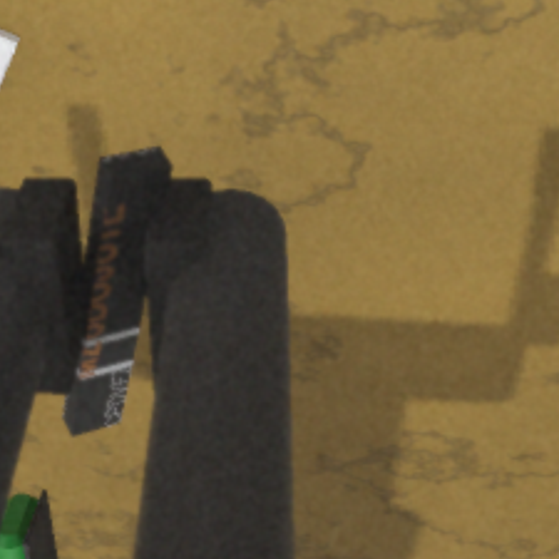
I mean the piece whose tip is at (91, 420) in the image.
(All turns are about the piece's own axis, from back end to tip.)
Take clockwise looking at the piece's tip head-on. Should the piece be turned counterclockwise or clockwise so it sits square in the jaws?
counterclockwise
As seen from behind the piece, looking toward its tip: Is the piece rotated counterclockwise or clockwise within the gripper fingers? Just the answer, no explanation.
counterclockwise
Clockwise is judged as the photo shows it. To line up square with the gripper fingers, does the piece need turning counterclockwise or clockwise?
clockwise
